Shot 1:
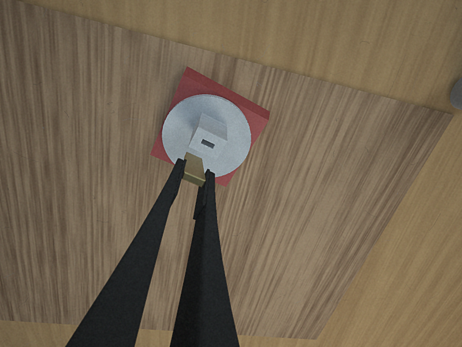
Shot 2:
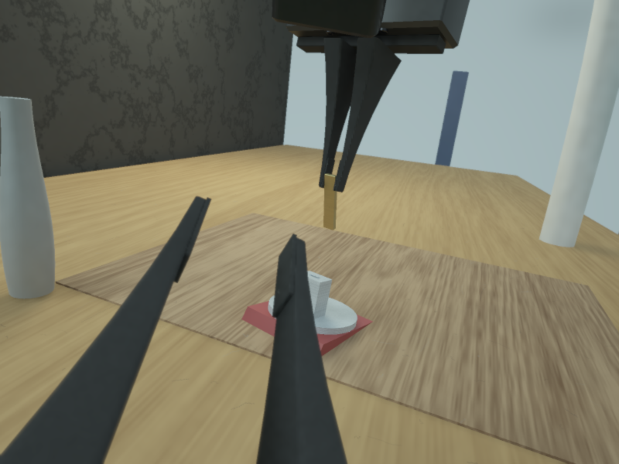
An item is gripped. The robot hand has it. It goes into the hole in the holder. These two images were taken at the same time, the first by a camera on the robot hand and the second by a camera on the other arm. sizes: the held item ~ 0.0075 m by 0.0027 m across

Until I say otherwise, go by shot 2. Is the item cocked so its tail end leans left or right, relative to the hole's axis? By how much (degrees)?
8.5° left
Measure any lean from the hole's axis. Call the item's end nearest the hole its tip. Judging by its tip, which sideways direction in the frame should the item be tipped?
Left
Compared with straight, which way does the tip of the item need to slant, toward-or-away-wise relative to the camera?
Toward the camera
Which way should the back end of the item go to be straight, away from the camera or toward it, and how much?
Away from the camera, 16.3 degrees.
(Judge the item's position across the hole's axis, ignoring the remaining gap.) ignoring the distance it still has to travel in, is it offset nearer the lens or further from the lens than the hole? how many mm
nearer the lens, 11 mm
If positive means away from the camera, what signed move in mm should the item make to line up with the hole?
+11 mm
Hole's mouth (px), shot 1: [207, 144]
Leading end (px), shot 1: [193, 157]
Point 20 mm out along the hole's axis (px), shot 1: [205, 160]
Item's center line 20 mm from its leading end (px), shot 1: [193, 168]
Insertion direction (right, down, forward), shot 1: [-0.02, -0.54, 0.84]
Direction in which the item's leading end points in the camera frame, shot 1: [-0.15, -0.27, 0.95]
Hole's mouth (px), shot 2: [314, 276]
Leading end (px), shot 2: [329, 228]
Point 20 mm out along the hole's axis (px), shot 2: [320, 247]
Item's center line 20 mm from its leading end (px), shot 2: [330, 198]
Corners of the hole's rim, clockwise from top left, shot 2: [308, 274], [311, 274], [320, 278], [318, 278]
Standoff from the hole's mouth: 35 mm
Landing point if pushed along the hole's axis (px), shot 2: [318, 282]
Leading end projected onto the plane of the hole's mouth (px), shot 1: [199, 127]
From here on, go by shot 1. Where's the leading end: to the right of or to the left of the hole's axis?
Left
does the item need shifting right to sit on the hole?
yes
